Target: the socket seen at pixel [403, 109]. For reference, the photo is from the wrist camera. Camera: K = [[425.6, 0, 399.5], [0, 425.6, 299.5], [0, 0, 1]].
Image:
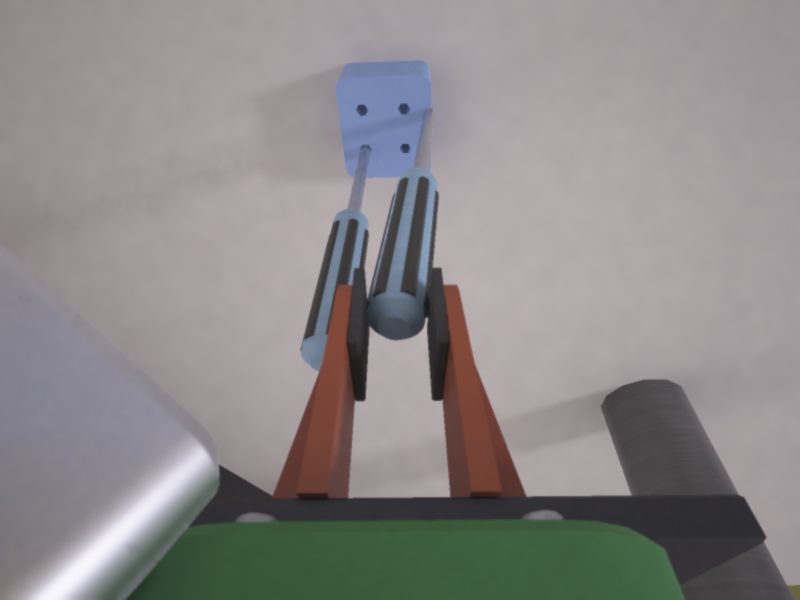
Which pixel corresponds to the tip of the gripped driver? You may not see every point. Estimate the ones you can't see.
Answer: (429, 113)
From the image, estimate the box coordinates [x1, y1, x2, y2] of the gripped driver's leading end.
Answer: [424, 108, 435, 118]
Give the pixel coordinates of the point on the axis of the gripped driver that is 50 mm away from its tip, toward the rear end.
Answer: (421, 160)
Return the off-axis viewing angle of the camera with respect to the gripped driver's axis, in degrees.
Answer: 19°
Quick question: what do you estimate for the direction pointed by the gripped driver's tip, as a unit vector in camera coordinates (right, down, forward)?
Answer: [0.11, -0.67, 0.74]
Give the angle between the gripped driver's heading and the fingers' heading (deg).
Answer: 7°
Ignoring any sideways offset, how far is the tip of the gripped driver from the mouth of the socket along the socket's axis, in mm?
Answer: 1 mm
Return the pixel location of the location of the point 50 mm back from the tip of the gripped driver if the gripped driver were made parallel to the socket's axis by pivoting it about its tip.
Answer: (432, 164)
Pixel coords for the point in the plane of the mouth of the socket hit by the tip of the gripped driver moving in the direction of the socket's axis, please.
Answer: (429, 112)
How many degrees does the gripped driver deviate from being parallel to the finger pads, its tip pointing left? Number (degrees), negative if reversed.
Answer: -7
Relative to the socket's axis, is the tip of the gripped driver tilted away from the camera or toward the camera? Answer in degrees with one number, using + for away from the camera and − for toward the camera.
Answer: 2
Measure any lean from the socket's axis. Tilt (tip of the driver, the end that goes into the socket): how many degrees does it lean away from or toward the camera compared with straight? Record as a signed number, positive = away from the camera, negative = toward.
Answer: 2°
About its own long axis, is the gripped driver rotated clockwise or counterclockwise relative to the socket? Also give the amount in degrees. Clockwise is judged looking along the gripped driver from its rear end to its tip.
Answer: clockwise, 3°
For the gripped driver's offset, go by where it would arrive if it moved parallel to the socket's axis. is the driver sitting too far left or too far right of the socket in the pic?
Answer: too far right
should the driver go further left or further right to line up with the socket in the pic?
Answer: further left
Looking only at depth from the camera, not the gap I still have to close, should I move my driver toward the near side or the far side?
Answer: Toward the near side.
